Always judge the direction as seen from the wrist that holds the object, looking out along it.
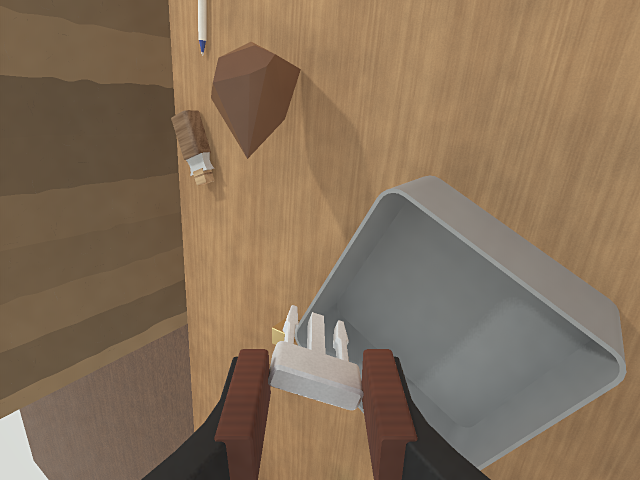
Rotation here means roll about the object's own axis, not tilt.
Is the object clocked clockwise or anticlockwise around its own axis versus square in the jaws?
clockwise
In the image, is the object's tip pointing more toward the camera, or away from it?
away
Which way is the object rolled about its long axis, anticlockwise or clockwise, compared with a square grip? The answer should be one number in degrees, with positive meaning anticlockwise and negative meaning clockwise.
-20
